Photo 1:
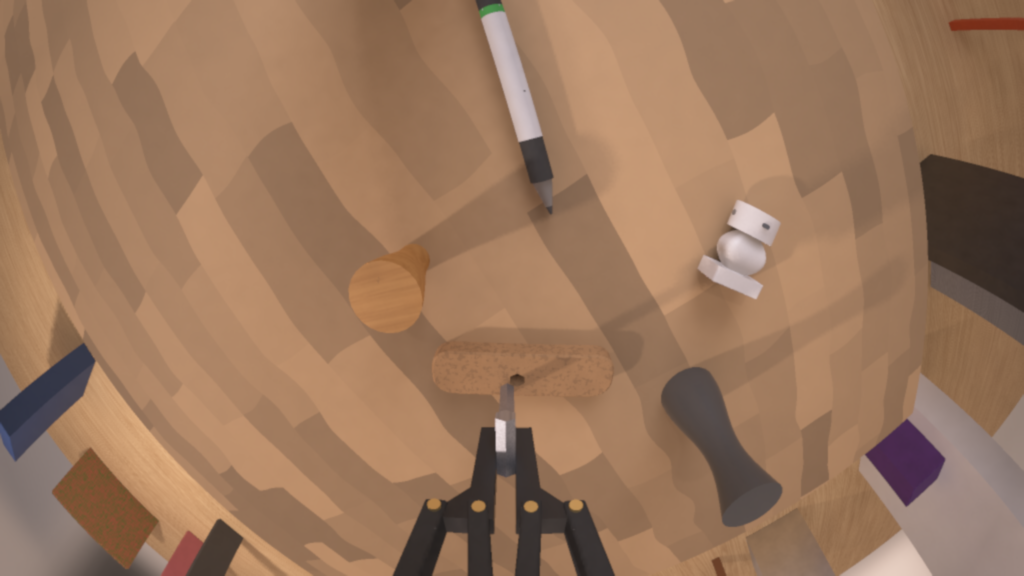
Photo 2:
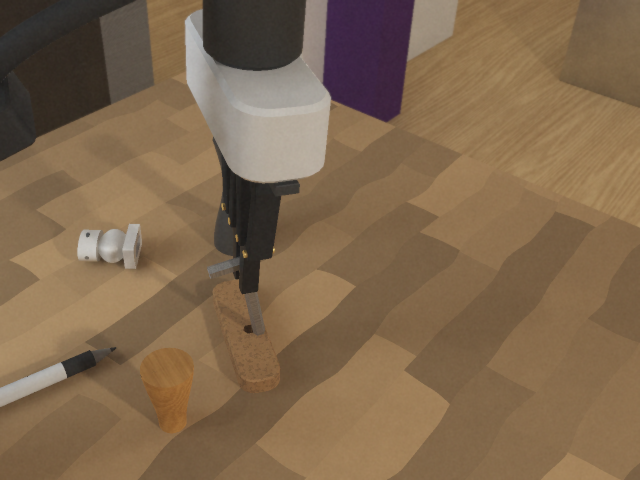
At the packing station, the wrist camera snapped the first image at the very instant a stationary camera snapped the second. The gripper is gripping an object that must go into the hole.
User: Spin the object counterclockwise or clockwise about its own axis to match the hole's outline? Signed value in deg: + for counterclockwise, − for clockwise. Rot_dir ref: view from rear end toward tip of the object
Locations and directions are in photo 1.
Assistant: -2

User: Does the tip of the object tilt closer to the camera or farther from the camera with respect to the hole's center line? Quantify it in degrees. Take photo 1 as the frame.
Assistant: 9° farther

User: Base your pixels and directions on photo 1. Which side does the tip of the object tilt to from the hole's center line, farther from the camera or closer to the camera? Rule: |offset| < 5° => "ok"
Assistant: farther

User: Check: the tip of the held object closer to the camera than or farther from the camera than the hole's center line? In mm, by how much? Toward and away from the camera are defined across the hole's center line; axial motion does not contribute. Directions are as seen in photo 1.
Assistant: 5 mm farther

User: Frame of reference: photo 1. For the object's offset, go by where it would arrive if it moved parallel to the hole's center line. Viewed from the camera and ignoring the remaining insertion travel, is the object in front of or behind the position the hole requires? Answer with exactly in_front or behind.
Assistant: behind

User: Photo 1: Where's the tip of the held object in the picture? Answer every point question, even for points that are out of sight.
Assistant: (507, 389)

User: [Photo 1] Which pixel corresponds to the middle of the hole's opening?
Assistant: (517, 380)

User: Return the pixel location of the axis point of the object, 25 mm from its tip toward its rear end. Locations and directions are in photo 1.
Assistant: (506, 413)

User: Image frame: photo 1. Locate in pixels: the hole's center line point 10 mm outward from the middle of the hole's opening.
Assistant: (517, 391)

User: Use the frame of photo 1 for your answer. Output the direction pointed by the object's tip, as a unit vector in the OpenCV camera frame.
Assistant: [-0.01, -0.24, 0.97]

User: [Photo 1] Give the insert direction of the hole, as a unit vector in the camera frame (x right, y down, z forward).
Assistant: [0.00, -0.39, 0.92]

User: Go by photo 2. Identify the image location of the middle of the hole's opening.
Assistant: (249, 329)

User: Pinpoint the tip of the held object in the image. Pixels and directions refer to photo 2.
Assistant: (259, 331)

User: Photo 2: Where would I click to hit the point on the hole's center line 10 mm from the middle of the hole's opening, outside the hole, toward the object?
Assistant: (249, 318)

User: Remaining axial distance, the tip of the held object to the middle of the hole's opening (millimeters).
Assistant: 1 mm

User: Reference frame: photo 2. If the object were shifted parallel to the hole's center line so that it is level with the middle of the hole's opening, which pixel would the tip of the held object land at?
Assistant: (259, 332)

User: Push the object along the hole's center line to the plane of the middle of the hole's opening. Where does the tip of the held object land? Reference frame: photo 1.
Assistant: (507, 388)
